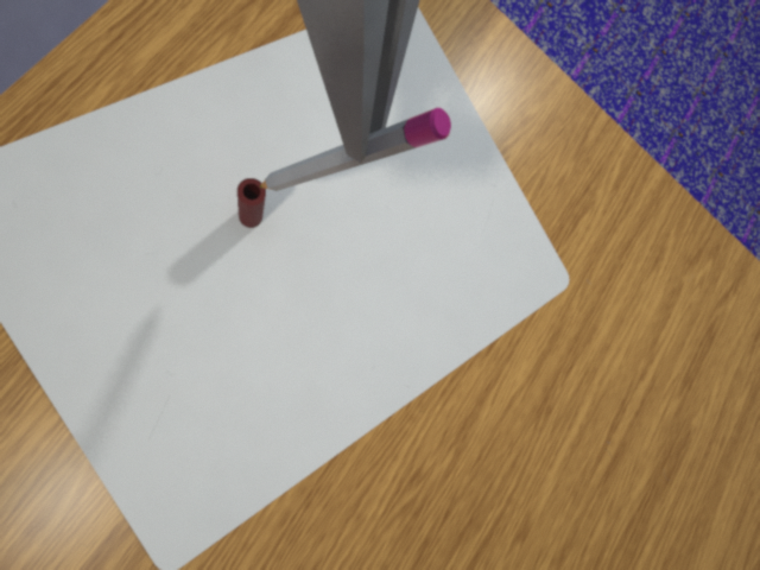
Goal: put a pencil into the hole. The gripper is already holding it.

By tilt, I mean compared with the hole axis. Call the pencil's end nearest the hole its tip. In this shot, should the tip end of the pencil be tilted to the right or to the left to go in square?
It should be tilted to the right.
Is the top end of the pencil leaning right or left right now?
Right
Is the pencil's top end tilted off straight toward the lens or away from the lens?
Toward the lens, 6 degrees.
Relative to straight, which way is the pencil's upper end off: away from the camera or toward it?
Its upper end is off toward the camera.
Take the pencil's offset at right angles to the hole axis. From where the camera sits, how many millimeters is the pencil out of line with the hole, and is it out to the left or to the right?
5 mm, to the right
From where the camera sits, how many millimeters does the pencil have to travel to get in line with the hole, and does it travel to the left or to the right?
5 mm, to the left
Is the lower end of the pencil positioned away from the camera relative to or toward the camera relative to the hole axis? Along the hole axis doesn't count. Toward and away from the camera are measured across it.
toward
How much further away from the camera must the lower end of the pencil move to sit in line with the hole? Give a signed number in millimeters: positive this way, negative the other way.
4
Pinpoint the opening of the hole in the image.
(251, 191)
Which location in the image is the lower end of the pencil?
(260, 186)
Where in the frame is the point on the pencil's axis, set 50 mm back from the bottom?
(310, 168)
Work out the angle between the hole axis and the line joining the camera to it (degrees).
18°
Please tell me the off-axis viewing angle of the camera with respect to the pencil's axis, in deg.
27°
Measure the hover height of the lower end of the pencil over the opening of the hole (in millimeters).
21 mm
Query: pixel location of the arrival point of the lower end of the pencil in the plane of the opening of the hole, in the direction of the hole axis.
(259, 198)
